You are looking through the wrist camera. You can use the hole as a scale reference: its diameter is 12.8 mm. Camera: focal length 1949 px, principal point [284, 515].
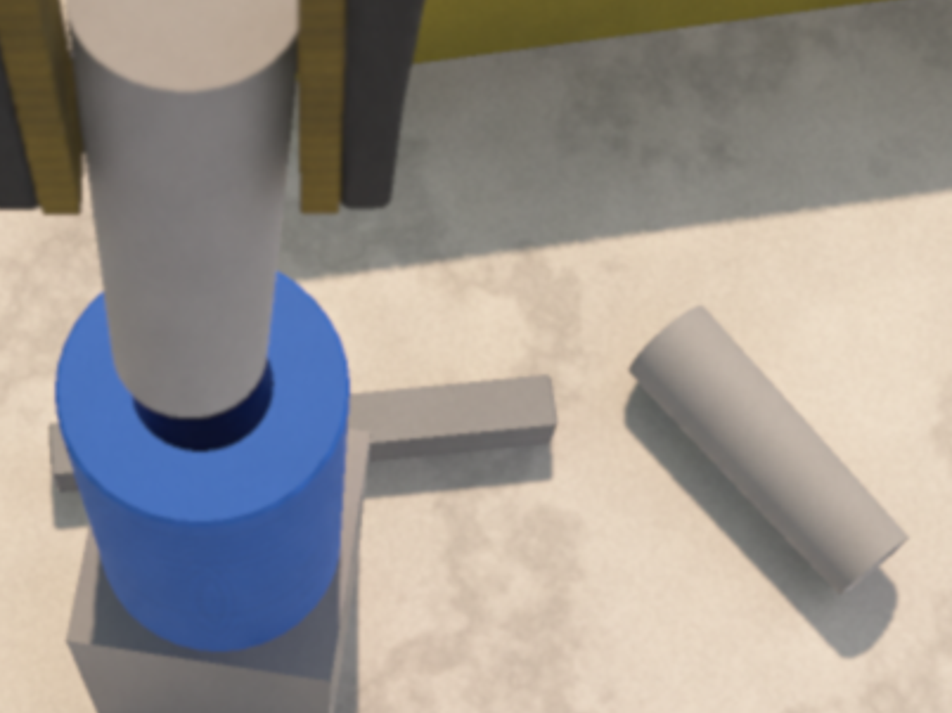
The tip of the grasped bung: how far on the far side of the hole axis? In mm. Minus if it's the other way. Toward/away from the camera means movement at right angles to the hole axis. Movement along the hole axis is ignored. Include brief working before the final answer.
Tip at [189, 348], hole at [202, 384]
Gap along the axis ≈ 30.3 mm
Pushed straight in, it lands at [208, 489]
Its miss has a component of 104.3 px closer to the camera
Scale that way ≈ 10.6 px/mm
Offset = 104.3 / 10.6 = 9.8 mm
=> -9.8
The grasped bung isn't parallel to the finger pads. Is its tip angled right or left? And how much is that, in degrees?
3° left
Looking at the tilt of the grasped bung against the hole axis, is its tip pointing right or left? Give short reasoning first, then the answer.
Tip at [189, 348]
30 mm back along its center line: [186, 100]
If it were straight, that would be at [161, 137]
The difference has a component of 29.5 px right
At about 17.22 px/mm, that's 29.5 / 17.22 = 1.7 mm
Its top leans asin(1.7 / 30) = 3° that way, so its tip points left
=> Left
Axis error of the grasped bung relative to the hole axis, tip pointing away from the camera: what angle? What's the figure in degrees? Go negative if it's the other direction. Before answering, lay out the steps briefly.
Tip at [189, 348]
30 mm back along its center line: [186, 100]
If it were straight, that would be at [161, 137]
The difference has a component of 34.9 px farther from the camera
At about 15.13 px/mm, that's 34.9 / 15.13 = 2.3 mm
Its top leans asin(2.3 / 30) = 4° that way, so its tip points closer to the camera
=> -4
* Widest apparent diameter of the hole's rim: 144 px
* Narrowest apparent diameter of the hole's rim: 132 px
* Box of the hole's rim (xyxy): [130, 319, 274, 452]
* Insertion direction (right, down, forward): [0.01, 0.33, 0.95]
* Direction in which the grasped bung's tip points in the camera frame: [-0.04, 0.40, 0.91]
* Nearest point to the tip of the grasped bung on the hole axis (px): [182, 226]
